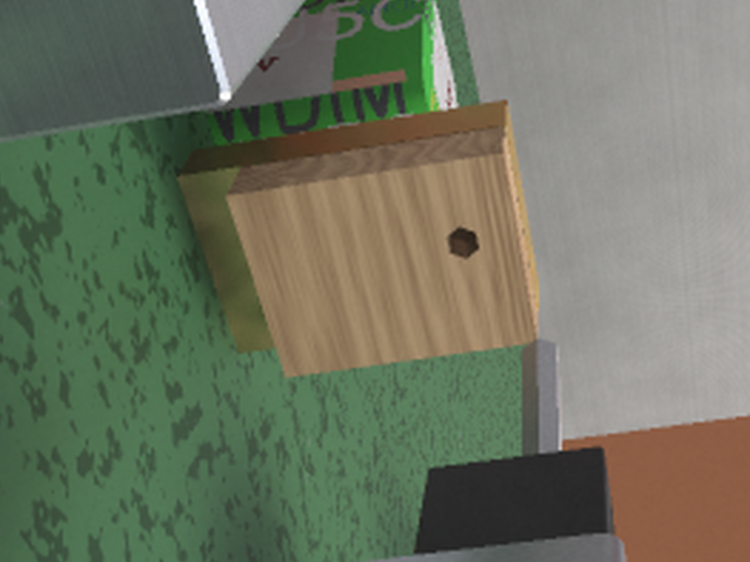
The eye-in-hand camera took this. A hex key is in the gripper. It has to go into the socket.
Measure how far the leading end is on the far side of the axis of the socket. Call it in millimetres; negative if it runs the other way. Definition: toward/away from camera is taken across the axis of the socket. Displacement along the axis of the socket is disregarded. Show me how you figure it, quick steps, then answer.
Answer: Leading end at (540, 353), socket at (462, 243)
Gap along the axis ≈ 41.5 mm
Pushed straight in, it lands at (540, 227)
Its miss has a component of 21.3 px toward the camera
Scale that way ≈ 5.74 px/mm
Offset = 21.3 / 5.74 = 3.7 mm
Final answer: -3.7
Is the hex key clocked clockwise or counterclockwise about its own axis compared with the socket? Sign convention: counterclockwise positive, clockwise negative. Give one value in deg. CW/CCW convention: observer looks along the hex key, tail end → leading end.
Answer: 0
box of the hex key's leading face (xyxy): [523, 336, 558, 369]
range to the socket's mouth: 21.1 cm
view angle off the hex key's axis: 30°
